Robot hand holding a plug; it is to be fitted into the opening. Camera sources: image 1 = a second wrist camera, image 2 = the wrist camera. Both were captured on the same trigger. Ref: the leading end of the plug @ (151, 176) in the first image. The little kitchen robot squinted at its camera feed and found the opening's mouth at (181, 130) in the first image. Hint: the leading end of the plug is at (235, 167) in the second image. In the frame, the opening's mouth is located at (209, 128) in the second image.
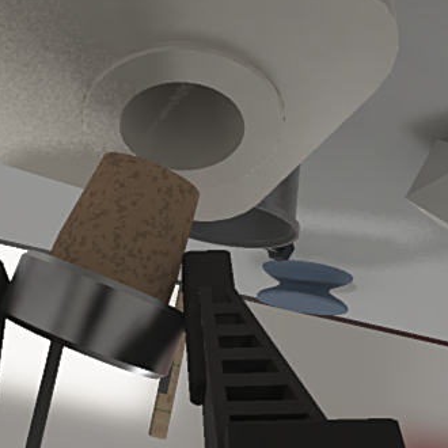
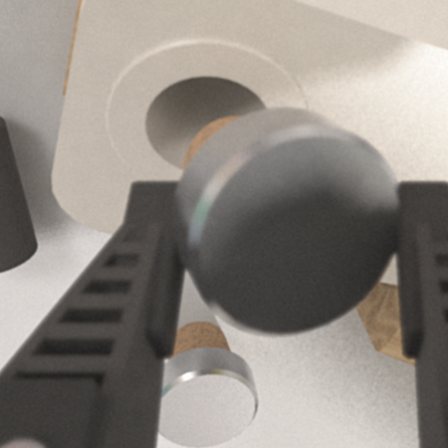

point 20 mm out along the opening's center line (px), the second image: (209, 220)
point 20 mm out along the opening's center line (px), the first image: (171, 238)
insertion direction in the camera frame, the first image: [0.11, -0.89, 0.43]
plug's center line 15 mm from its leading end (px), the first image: (113, 268)
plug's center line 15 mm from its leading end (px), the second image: (269, 202)
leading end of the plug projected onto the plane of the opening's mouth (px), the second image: (233, 127)
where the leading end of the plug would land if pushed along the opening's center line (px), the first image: (156, 128)
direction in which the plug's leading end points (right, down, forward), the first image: [0.38, -0.92, 0.04]

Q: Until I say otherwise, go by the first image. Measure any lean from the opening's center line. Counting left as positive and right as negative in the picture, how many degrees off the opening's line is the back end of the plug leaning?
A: 16°

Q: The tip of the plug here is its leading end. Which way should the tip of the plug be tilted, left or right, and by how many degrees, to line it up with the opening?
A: Left, 16 degrees

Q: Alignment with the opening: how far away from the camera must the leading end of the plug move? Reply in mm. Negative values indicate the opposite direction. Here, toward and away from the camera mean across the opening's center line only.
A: -0.1
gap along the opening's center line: 9.4 mm

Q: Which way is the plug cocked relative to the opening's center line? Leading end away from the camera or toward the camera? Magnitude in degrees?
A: toward, 23 deg

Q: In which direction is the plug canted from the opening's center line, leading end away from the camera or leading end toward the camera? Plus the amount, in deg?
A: toward, 23 deg

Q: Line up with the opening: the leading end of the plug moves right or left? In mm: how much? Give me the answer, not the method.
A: right, 3.8 mm

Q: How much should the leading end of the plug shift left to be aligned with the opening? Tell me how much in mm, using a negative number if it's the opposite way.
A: -3.8

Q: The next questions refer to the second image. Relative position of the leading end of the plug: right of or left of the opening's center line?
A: right

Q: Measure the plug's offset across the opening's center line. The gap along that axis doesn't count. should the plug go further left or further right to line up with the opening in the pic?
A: further left

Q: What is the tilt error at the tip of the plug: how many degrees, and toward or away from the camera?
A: 23° away from the camera
